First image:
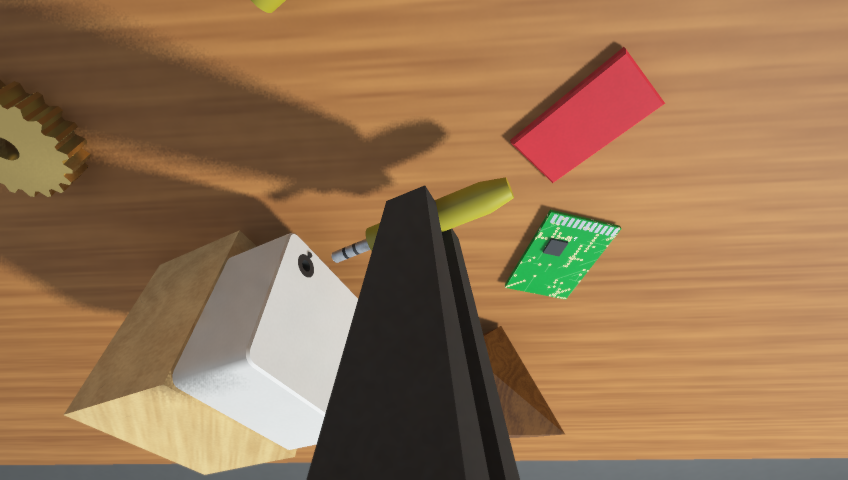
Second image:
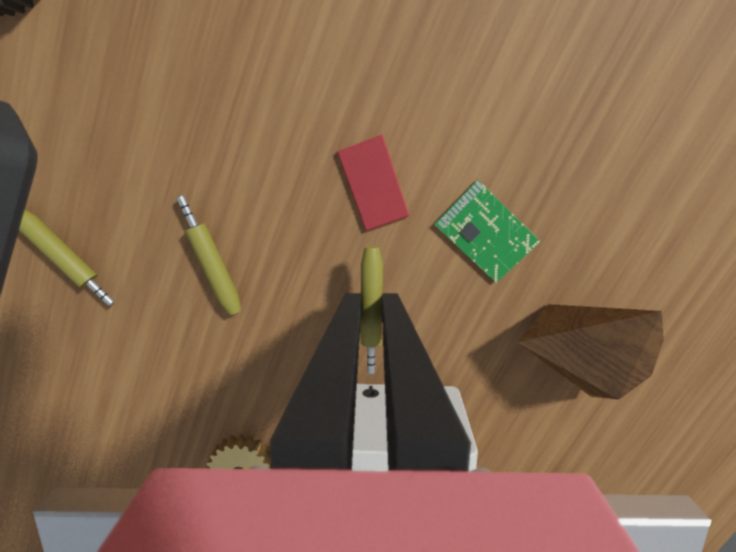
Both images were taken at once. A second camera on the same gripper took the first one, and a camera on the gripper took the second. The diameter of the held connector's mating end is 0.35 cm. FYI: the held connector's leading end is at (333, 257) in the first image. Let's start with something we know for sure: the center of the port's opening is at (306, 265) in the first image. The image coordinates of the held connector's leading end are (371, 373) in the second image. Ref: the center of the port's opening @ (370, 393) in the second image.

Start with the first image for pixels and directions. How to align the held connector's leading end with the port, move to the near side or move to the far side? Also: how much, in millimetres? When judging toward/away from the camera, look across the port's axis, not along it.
far side, 0.8 mm

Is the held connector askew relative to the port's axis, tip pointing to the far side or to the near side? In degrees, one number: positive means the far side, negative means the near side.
-1

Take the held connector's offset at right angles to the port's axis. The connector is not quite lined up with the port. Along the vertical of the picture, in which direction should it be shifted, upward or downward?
Upward

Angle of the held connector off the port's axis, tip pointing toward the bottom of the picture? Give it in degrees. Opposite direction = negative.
1

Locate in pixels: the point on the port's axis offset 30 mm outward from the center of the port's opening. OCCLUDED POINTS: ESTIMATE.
(390, 234)

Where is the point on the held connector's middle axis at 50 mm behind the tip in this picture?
(490, 195)

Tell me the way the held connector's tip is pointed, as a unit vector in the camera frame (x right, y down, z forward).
[-0.89, 0.34, 0.30]

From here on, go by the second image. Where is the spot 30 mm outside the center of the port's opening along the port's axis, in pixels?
(371, 330)

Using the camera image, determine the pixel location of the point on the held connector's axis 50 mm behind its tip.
(371, 260)

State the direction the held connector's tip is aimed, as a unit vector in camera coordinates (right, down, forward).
[0.00, 0.96, 0.26]

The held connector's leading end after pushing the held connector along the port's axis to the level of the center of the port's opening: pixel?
(370, 394)

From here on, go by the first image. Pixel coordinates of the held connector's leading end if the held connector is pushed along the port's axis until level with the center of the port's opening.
(305, 268)

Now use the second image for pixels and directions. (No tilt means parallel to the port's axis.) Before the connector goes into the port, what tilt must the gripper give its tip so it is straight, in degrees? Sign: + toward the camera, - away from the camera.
-2°

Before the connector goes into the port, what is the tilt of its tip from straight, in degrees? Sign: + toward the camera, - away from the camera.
+2°
